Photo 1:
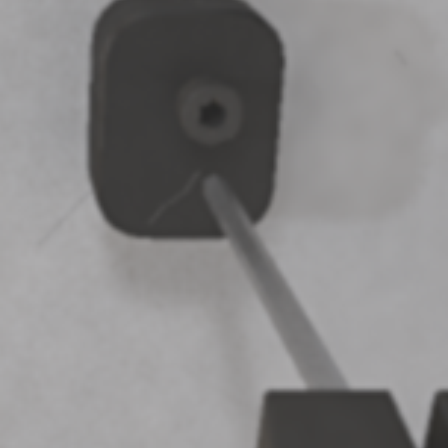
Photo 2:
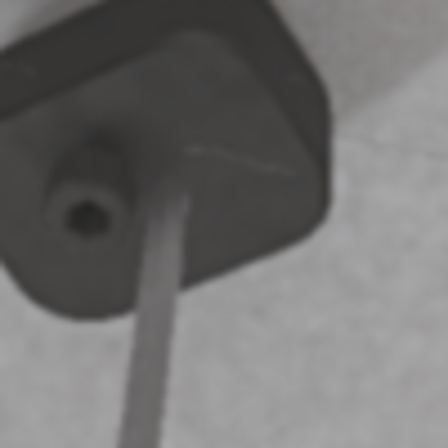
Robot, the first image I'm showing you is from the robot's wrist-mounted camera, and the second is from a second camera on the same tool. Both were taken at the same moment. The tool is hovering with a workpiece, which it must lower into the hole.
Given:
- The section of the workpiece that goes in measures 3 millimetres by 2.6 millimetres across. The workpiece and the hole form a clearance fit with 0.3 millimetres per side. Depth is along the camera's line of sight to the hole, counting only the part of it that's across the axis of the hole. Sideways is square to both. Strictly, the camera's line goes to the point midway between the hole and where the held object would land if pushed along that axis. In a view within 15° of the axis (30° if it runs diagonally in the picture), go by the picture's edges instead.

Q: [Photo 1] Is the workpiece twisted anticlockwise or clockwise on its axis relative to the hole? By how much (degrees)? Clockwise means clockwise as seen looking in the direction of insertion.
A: Hard to tell from this view: probably between 15° clockwise and 14° anticlockwise. A closer look or another angle would help.
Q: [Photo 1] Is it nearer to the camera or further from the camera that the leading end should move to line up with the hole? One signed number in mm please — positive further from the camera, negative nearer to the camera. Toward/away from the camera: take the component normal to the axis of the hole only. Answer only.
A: -7.0
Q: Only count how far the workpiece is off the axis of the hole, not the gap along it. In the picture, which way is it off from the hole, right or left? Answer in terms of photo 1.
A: left
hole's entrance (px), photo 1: (213, 116)
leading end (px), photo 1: (213, 185)
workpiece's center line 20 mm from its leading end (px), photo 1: (251, 252)
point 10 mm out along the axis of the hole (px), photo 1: (231, 142)
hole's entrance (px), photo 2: (86, 220)
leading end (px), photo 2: (171, 189)
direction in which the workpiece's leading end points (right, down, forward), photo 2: [0.16, -0.41, 0.90]
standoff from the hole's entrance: 1.4 mm
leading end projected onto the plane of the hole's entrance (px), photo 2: (172, 179)
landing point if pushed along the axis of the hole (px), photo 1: (211, 181)
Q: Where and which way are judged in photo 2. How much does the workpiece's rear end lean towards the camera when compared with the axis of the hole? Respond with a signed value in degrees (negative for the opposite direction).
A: 0
